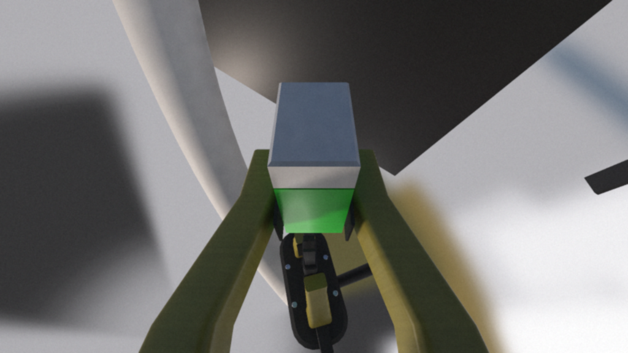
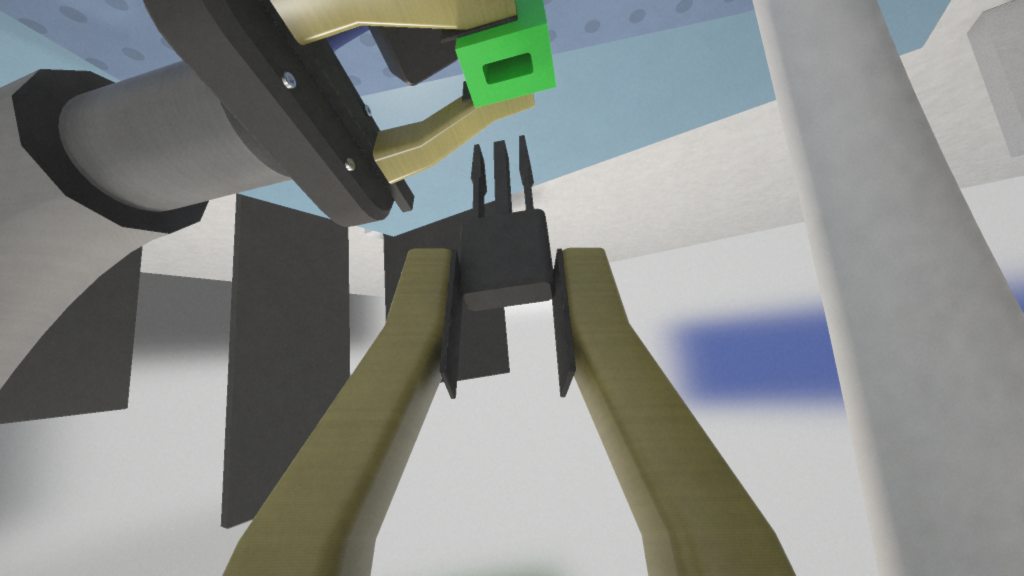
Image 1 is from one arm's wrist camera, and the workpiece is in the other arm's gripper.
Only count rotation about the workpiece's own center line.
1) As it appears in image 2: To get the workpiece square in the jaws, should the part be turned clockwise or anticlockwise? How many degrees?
Clockwise, 11°
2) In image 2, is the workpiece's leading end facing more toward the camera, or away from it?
Away
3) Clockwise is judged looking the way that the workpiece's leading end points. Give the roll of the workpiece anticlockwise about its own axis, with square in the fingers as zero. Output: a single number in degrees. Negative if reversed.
11
